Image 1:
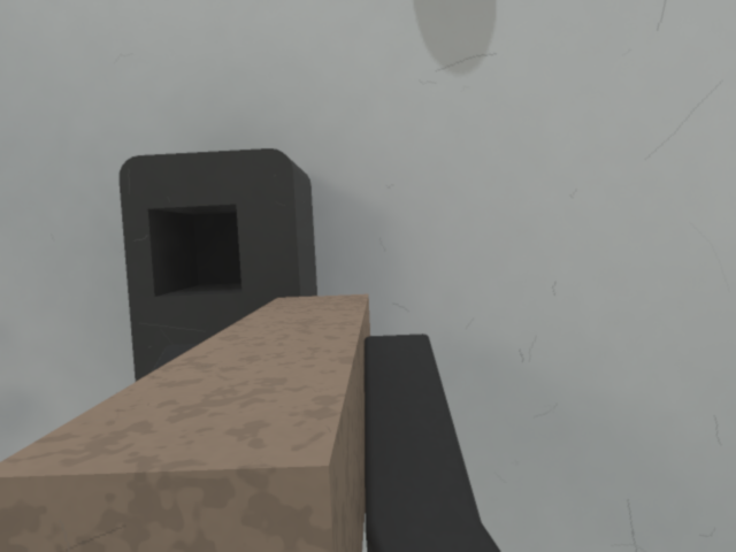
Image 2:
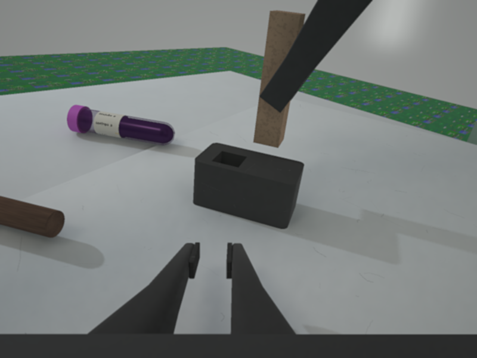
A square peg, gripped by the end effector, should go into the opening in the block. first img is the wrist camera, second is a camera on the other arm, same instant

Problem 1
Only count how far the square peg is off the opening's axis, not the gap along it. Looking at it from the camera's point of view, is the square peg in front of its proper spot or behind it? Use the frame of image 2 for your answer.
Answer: behind

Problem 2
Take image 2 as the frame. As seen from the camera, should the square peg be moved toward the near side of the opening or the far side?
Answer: near

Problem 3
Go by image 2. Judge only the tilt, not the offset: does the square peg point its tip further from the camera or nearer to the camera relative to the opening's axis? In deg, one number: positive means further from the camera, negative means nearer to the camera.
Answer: 0.7

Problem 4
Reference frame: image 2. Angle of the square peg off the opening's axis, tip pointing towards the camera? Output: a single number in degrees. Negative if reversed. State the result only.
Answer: -0.7

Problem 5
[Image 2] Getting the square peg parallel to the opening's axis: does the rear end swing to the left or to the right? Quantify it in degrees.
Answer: Right, 0.1°
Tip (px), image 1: (325, 340)
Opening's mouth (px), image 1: (195, 250)
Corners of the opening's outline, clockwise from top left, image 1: (147, 208), (236, 204), (242, 292), (154, 297)
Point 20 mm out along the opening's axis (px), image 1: (158, 253)
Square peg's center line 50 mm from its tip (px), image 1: (280, 424)
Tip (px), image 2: (268, 140)
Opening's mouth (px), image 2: (229, 158)
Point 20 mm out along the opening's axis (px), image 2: (232, 131)
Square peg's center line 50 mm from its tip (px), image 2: (279, 69)
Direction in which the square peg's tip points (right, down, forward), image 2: [-0.10, 0.87, 0.49]
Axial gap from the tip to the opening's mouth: 7.8 mm
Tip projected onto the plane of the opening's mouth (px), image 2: (267, 150)
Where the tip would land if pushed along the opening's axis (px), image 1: (328, 334)
